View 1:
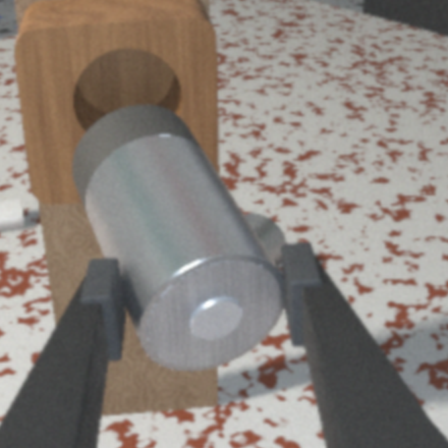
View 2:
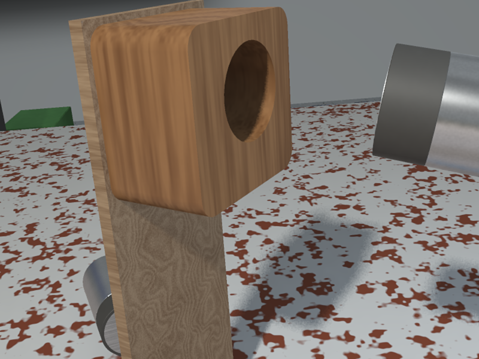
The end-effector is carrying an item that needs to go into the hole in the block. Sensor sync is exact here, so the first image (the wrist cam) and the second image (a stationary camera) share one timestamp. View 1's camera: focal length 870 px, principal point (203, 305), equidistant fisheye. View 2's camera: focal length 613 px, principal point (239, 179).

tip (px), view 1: (133, 159)
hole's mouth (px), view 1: (127, 100)
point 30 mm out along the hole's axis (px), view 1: (131, 137)
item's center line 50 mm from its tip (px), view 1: (197, 282)
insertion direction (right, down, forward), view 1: [-0.11, -0.55, 0.83]
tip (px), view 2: (383, 100)
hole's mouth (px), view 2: (251, 91)
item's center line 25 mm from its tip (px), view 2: (472, 116)
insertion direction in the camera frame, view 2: [-0.85, -0.13, 0.50]
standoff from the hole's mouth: 45 mm
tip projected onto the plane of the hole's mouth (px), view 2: (251, 91)
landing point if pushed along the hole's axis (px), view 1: (127, 100)
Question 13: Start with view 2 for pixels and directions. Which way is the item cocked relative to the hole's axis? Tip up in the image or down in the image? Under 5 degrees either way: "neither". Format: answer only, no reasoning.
up
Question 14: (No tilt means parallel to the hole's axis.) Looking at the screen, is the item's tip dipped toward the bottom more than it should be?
No
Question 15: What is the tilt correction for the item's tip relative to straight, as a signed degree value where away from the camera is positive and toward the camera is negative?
+15°
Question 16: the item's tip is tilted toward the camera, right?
yes
